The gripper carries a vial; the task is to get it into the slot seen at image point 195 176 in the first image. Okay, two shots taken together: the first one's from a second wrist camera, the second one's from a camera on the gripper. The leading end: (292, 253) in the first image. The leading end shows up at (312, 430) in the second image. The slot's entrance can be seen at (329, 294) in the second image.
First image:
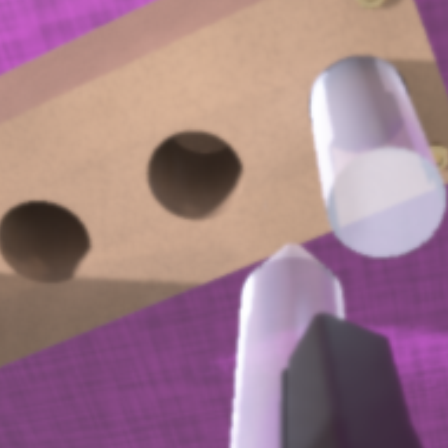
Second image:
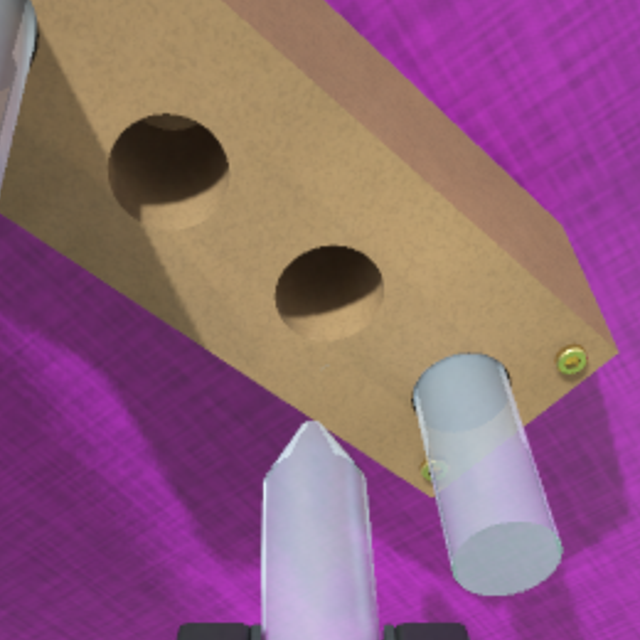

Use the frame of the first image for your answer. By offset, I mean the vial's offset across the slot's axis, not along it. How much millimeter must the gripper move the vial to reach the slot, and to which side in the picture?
17 mm to the left
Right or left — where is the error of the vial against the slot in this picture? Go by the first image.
Right
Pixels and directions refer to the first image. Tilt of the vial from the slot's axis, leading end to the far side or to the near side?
near side
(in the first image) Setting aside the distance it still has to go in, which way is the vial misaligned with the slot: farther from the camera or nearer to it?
Farther
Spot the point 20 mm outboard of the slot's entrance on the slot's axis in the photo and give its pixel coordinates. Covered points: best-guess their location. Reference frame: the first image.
(188, 230)
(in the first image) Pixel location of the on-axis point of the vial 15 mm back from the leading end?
(292, 303)
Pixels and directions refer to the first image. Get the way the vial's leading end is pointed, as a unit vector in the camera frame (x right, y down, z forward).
[0.00, -0.58, 0.81]
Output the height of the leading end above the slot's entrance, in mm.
8 mm
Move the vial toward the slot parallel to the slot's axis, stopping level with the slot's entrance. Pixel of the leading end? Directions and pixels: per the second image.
(308, 397)
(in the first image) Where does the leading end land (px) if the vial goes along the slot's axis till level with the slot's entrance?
(291, 231)
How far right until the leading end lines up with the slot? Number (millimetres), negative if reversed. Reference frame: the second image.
5
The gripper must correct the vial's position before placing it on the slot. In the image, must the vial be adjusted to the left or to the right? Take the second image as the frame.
To the right
